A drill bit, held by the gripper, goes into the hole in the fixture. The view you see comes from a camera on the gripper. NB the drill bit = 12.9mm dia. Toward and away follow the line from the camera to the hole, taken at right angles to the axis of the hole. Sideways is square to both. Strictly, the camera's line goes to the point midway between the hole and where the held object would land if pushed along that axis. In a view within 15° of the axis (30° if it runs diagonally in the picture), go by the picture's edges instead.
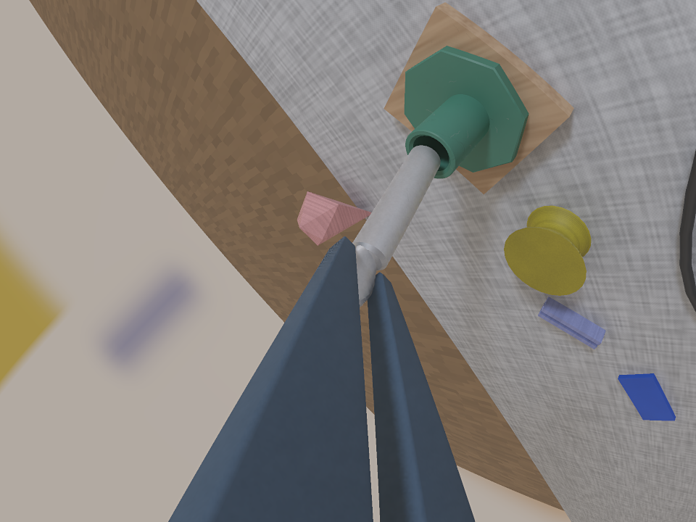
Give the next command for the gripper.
Tilt the drill bit's tail end 9 degrees left and 8 degrees away from the camera, pivoting on its leading end. Then guide it straight in.
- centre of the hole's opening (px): [429, 155]
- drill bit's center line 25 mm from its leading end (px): [403, 196]
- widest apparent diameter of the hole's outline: 42 px
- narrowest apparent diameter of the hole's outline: 28 px
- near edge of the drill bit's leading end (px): [432, 149]
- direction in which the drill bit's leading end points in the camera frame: [0.45, -0.73, 0.50]
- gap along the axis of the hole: 1.2 mm
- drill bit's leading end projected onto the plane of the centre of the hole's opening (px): [427, 155]
